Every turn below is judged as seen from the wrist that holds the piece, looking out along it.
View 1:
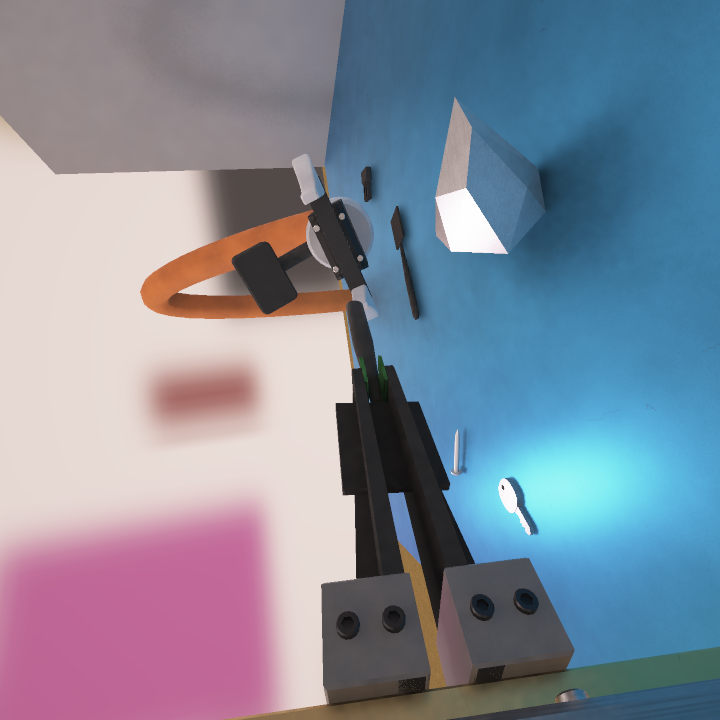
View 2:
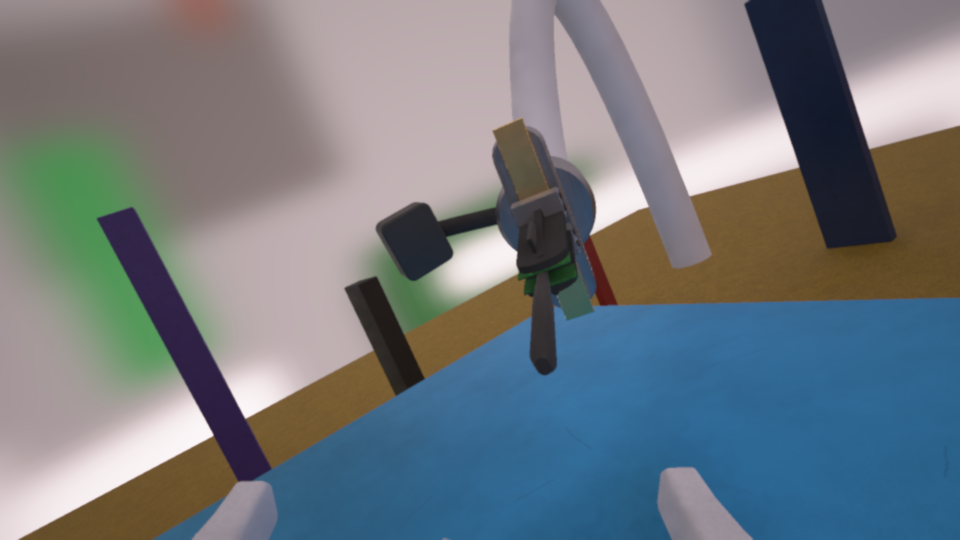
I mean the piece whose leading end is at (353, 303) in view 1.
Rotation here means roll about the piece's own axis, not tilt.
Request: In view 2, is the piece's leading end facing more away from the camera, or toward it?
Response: Toward
